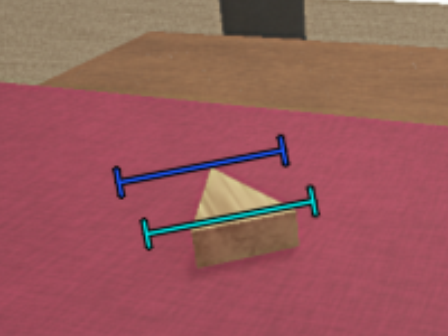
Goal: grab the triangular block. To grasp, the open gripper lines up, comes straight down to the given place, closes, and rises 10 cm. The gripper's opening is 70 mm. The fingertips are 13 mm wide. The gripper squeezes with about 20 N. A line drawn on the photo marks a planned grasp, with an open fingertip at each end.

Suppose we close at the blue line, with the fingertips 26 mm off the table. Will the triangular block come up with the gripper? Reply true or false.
false
